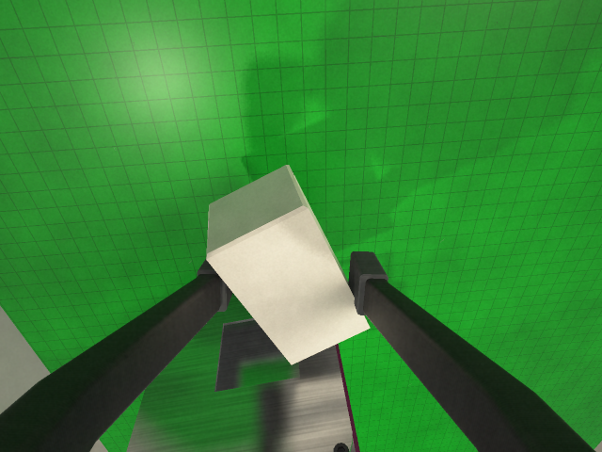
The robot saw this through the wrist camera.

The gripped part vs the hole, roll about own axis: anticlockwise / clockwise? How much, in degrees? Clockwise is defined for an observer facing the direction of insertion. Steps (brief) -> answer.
Across its tip, its midline runs from (287, 332) to (354, 300)
Matched to the hole, that would run from (287, 328) to (355, 303)
So it's rolled about 7° anticlockwise
Final answer: 7° anticlockwise
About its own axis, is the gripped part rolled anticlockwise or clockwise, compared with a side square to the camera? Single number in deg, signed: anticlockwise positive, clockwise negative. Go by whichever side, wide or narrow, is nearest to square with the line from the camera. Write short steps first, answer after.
Across its tip, its midline runs from (287, 332) to (354, 300)
Square to the camera, that would run from (289, 337) to (351, 296)
So it's rolled about 11° clockwise
Final answer: -11
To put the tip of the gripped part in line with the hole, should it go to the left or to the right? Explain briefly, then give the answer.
Tip at (321, 316), hole at (257, 347)
Gap along the axis ≈ 11.3 mm
Pushed straight in, it lands at (323, 331)
Its miss has a component of 68.1 px to the right
Scale that way ≈ 1.98 px/mm
Offset = 68.1 / 1.98 = 34.4 mm
Final answer: left
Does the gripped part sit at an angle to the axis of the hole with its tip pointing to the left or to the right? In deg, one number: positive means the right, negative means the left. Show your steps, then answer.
Tip at (321, 316)
50 mm back along its center line: (276, 245)
If it were straight, that would be at (305, 235)
The difference has a component of 30.0 px to the left
At about 2.4 px/mm, that's 30.0 / 2.4 = 12.5 mm
Its rear end leans asin(12.5 / 50) = 14° that way, so its tip points to the right
Final answer: +14
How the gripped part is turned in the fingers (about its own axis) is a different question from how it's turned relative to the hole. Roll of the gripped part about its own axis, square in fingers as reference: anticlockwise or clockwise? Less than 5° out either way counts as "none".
anticlockwise
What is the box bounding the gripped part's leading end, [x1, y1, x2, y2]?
[282, 276, 367, 363]
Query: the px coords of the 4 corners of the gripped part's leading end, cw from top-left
(282, 306), (343, 276), (367, 328), (294, 363)
